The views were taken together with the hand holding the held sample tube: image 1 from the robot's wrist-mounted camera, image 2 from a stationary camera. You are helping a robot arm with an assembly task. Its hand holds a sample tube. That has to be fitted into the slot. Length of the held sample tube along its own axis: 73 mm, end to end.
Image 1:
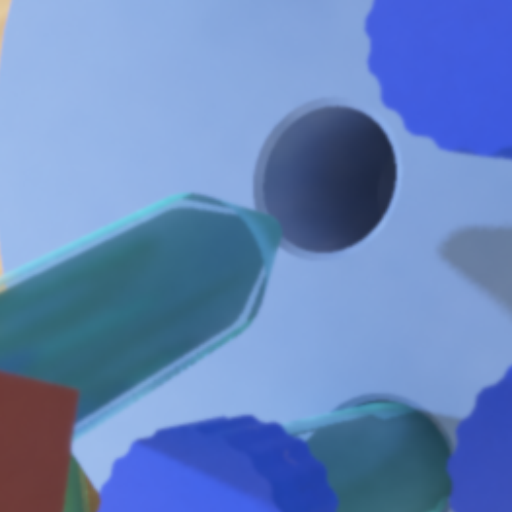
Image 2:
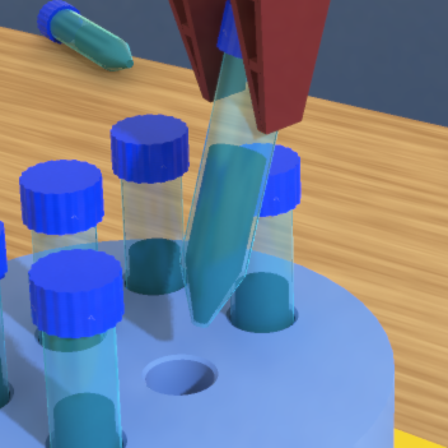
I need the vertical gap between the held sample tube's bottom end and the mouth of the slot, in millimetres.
11.2
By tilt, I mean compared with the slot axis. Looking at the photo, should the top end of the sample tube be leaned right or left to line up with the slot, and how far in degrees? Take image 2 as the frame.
Left, 14°
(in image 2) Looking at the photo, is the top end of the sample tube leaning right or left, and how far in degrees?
Right, 14°
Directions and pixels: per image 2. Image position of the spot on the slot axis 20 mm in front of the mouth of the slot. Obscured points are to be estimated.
(176, 295)
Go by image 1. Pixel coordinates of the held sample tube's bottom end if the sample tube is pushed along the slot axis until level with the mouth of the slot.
(314, 232)
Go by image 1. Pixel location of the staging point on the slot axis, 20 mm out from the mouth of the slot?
(232, 172)
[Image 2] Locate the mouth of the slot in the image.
(179, 374)
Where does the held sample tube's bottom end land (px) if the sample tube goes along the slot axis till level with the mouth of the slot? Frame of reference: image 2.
(201, 367)
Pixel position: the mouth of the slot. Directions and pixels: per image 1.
(324, 180)
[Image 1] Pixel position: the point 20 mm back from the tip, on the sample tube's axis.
(159, 290)
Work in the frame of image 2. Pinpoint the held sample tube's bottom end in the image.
(200, 324)
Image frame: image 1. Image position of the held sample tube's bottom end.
(265, 231)
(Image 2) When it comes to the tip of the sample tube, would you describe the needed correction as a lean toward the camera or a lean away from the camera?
Away
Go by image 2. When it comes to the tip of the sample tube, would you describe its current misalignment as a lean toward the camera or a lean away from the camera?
Toward
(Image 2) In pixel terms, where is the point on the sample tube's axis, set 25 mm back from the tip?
(223, 219)
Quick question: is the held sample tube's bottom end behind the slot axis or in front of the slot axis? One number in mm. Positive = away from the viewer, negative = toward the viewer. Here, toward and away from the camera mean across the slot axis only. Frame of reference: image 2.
2.6
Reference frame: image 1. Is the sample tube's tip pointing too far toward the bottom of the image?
No
